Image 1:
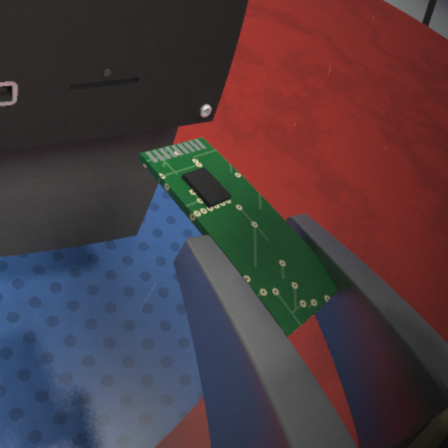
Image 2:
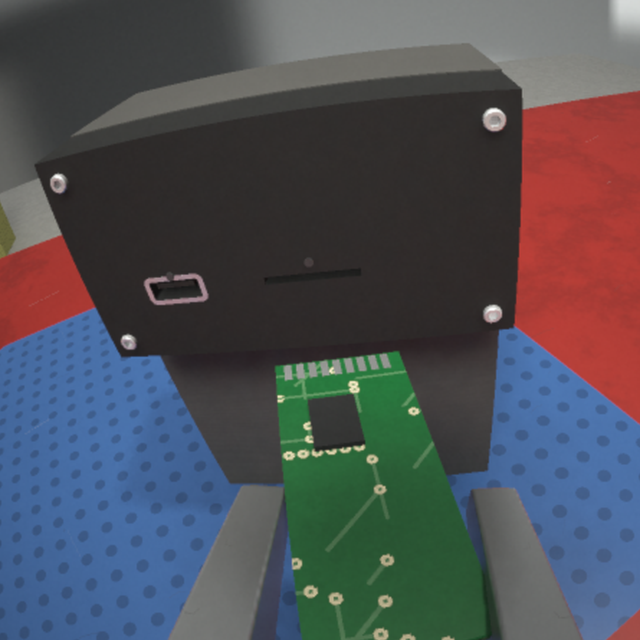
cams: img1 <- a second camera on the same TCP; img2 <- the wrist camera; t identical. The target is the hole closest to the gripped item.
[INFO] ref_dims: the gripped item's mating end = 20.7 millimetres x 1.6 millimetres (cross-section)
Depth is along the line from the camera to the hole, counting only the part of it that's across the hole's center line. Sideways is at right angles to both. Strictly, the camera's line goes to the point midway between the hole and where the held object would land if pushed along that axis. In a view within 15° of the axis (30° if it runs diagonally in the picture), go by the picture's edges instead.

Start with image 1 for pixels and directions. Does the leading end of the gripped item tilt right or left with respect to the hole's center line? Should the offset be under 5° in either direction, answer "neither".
left
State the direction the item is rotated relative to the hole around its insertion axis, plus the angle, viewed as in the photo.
clockwise, 7°
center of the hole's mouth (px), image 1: (105, 84)
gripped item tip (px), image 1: (171, 147)
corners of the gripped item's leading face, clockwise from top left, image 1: (139, 152), (201, 136), (199, 141), (137, 158)
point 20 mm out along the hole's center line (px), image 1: (133, 132)
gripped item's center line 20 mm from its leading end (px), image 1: (226, 205)
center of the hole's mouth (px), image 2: (312, 276)
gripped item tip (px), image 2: (337, 362)
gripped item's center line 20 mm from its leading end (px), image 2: (357, 452)
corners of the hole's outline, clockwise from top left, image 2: (263, 277), (360, 268), (361, 275), (265, 284)
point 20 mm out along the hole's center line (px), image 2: (300, 339)
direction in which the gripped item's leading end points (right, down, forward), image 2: [-0.19, -0.49, 0.85]
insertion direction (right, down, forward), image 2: [0.00, -0.56, 0.83]
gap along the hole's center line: 27 mm
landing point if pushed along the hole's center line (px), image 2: (345, 272)
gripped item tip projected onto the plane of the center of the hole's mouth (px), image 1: (128, 80)
